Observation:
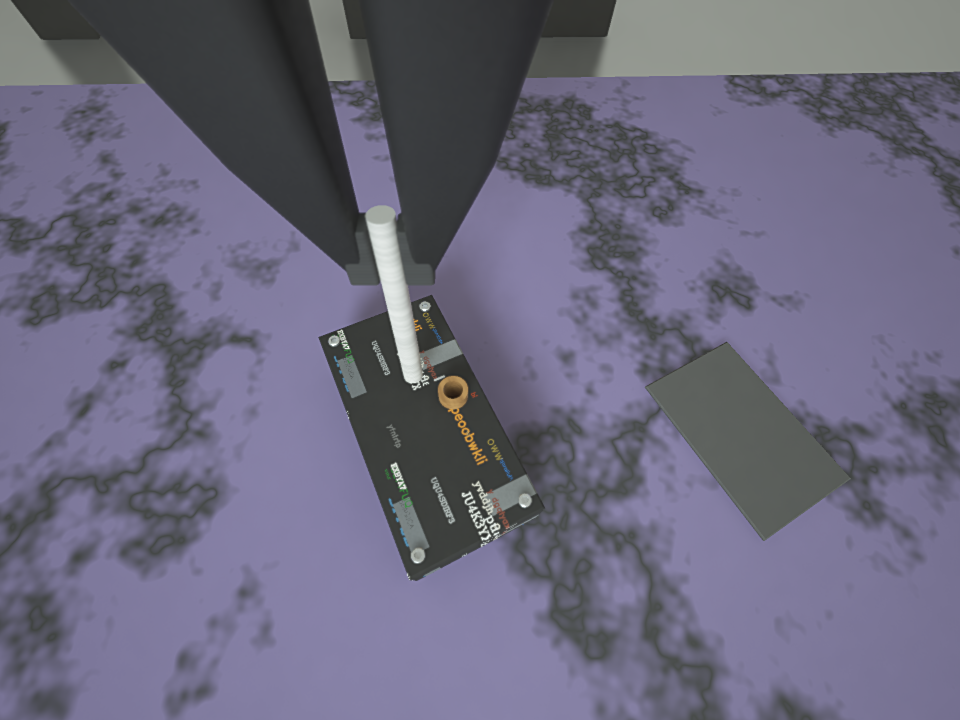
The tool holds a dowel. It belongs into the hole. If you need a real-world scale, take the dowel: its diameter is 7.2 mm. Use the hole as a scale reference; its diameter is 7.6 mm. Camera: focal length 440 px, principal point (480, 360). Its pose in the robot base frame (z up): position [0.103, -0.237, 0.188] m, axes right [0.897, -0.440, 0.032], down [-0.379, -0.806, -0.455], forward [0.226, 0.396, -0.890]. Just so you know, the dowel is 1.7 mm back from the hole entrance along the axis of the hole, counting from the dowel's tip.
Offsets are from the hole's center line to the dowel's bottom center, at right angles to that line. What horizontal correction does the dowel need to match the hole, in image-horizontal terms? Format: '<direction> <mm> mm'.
right 14 mm
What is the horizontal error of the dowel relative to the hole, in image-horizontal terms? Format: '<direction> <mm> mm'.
left 14 mm
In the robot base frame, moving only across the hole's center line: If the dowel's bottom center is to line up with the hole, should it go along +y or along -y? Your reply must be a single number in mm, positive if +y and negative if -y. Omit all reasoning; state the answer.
-11
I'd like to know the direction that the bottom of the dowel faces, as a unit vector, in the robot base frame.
[-0.04, -0.11, -0.99]
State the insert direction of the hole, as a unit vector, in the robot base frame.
[0.00, 0.00, -1.00]
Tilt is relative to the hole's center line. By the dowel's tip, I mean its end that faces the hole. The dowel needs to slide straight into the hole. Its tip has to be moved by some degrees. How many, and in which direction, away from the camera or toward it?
7 degrees, away from the camera.
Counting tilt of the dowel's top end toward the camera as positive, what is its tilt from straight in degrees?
-7°
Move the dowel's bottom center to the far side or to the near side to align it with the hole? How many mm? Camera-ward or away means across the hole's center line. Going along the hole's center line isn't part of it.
near side, 8 mm
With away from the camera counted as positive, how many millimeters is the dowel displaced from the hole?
8 mm
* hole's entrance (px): (453, 389)
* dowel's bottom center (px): (413, 375)
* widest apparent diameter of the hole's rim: 20 px
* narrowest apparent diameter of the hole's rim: 18 px
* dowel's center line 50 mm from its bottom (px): (394, 282)
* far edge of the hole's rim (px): (451, 380)
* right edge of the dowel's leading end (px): (422, 373)
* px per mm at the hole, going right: 2.6
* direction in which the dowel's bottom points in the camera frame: [-0.02, 0.55, 0.83]
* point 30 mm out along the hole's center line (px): (450, 352)
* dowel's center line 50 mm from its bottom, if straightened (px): (395, 298)
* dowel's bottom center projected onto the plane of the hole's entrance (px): (413, 377)
